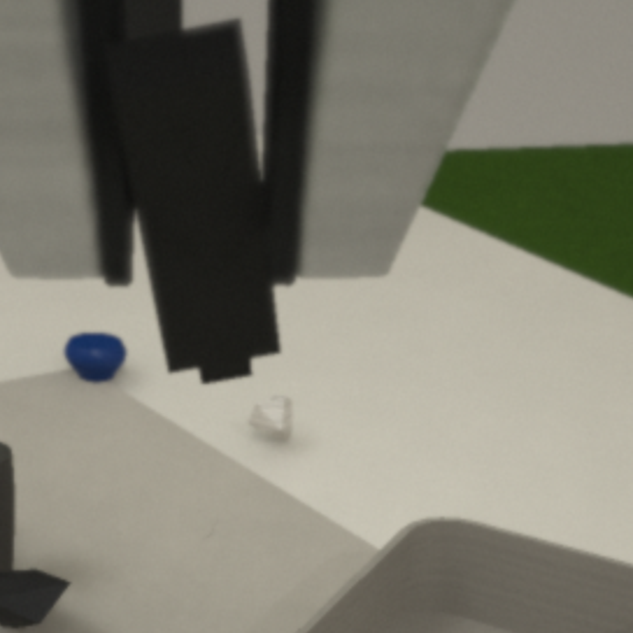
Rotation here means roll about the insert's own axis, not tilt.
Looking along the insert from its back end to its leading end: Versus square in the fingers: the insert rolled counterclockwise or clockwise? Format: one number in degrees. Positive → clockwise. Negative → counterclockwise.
-8

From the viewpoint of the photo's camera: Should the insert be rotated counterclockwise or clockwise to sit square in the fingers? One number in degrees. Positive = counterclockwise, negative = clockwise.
-8

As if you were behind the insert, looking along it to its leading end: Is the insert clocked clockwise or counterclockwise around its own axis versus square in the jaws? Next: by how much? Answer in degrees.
8° counterclockwise
